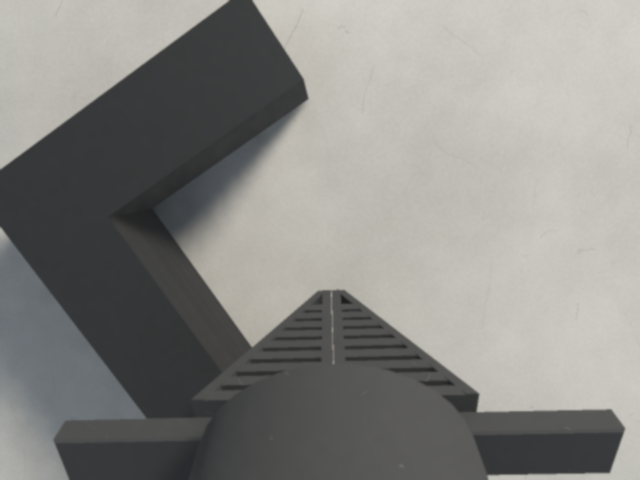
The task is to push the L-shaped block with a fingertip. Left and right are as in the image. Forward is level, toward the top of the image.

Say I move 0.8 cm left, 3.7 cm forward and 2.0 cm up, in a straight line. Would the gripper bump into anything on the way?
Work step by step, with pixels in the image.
Path of the gripper's tip: (331, 300) to (302, 188)
Height above the table: 0.7 cm to 2.7 cm
Nothing is in the way.
Answer: No

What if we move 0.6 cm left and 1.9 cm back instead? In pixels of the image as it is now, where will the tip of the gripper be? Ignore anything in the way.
(314, 355)

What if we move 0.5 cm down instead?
(331, 296)
